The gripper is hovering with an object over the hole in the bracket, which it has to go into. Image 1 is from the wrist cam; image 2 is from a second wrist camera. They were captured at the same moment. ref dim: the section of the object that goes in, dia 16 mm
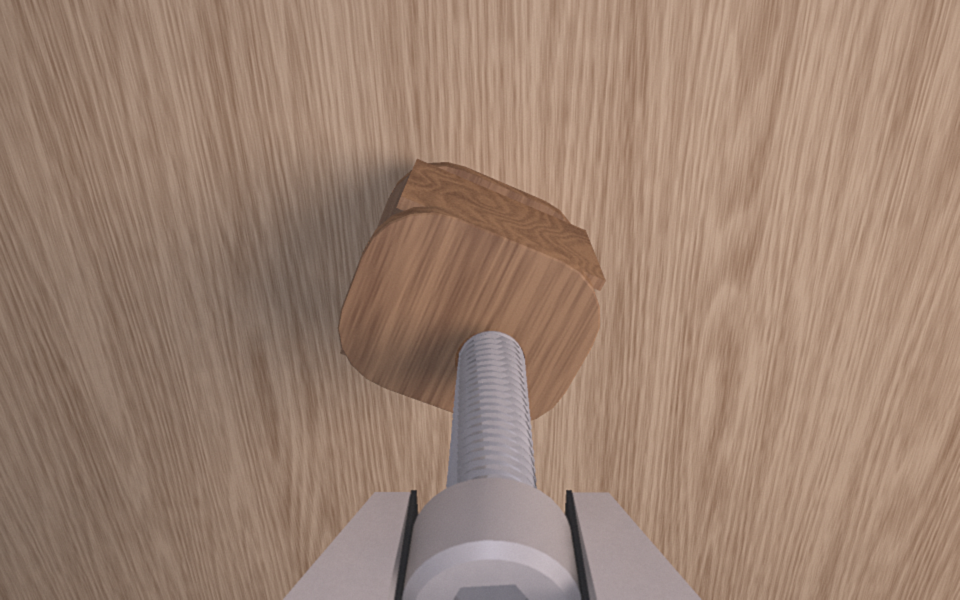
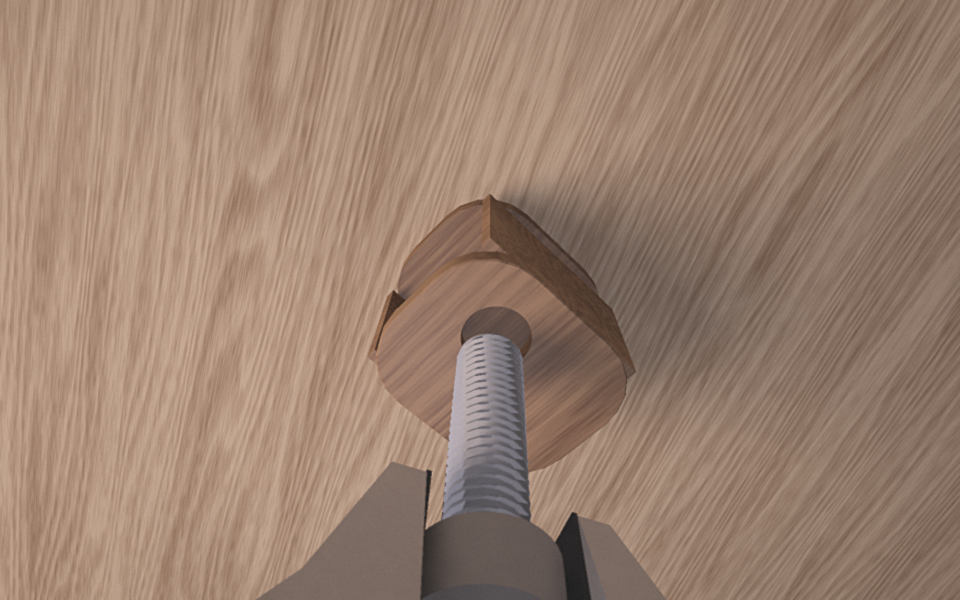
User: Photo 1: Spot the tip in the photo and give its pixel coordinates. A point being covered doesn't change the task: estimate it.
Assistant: (491, 358)
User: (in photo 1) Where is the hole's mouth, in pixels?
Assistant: (490, 361)
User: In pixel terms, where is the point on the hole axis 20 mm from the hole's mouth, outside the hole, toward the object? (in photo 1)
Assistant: (490, 408)
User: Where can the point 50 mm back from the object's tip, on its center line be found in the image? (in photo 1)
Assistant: (491, 498)
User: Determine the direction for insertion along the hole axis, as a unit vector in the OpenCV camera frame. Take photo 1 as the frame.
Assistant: [0.01, -0.43, 0.90]
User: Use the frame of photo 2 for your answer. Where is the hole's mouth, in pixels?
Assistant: (496, 338)
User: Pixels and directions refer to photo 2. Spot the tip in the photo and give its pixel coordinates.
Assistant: (489, 359)
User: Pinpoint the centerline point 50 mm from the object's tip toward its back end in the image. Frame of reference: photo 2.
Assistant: (486, 518)
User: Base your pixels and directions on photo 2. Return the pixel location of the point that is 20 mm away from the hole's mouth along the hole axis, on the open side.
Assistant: (497, 383)
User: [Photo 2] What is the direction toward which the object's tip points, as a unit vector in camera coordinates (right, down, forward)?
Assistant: [0.03, -0.47, 0.88]
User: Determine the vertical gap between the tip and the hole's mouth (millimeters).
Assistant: 4.6 mm
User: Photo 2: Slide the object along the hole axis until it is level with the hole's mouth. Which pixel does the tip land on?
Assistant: (489, 350)
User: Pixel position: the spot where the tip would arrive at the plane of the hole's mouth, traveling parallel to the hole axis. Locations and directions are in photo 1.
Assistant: (491, 349)
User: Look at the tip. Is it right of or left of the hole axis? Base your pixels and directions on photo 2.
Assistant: Left
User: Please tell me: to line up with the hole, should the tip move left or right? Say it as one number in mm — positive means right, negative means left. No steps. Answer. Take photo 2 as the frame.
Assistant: 1.6
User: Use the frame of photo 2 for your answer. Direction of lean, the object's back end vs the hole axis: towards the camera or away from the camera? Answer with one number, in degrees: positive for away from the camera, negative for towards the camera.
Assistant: 2
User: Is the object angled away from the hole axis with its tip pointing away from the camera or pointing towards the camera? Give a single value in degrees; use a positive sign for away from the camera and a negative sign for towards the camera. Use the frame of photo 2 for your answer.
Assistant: -2
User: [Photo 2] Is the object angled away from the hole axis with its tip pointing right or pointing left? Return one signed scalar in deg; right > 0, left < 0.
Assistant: 1
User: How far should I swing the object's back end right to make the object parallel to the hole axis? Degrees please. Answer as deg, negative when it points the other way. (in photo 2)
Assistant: 1
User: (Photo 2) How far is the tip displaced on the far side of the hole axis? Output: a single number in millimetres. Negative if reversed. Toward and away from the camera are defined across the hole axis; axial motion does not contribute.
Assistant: 3.2
